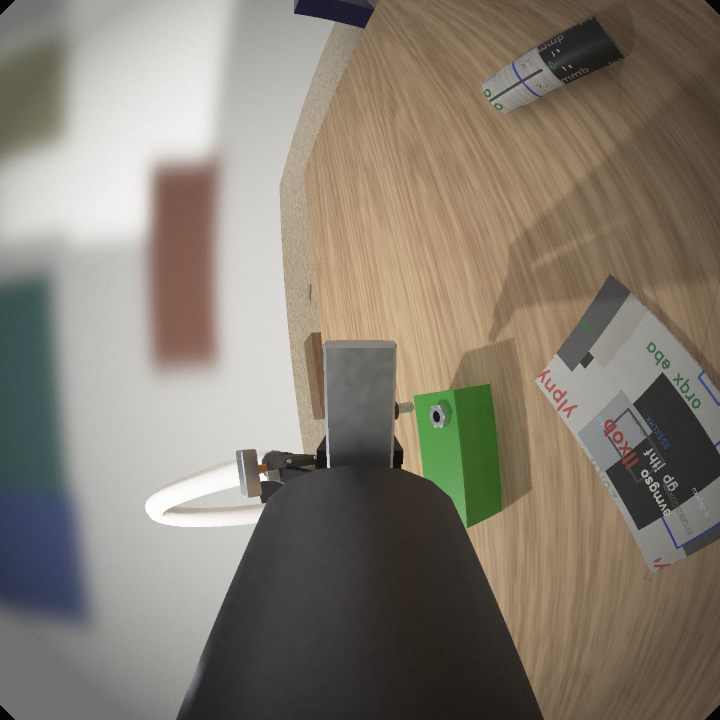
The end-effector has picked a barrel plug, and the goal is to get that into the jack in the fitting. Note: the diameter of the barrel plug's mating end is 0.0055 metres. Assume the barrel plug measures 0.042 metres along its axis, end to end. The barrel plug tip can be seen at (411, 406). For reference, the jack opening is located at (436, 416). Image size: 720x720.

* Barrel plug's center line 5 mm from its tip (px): (403, 407)
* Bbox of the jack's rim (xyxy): [432, 410, 440, 422]
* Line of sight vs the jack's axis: 54°
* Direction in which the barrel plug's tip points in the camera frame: [0.92, -0.07, 0.39]
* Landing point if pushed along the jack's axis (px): (422, 404)
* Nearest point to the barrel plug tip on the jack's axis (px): (425, 419)
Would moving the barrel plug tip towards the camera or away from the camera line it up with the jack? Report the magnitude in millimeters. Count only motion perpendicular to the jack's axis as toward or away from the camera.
10.7 mm towards
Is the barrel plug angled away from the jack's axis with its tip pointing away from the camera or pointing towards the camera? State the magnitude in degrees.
0°
